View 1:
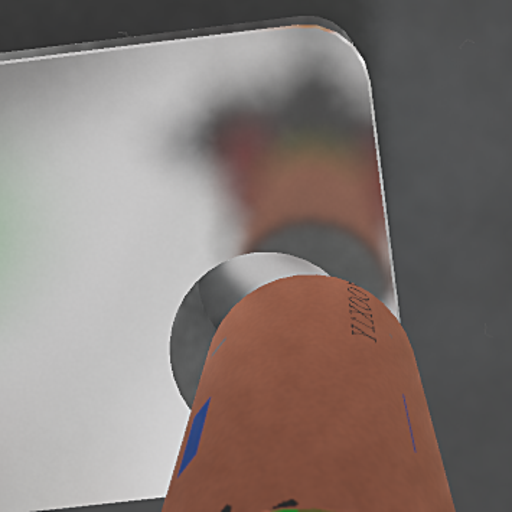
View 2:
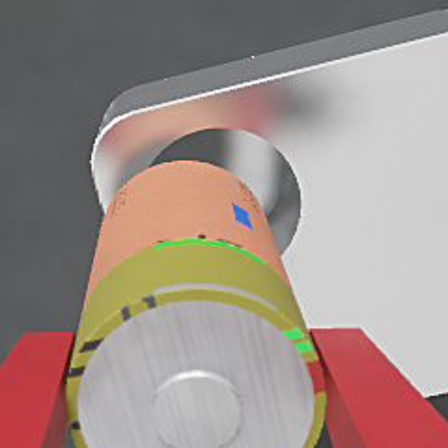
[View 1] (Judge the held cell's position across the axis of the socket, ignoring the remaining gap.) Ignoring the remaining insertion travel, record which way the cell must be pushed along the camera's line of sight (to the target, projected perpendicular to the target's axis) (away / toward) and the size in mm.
Away, 3 mm
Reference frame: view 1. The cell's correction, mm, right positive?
-8 mm
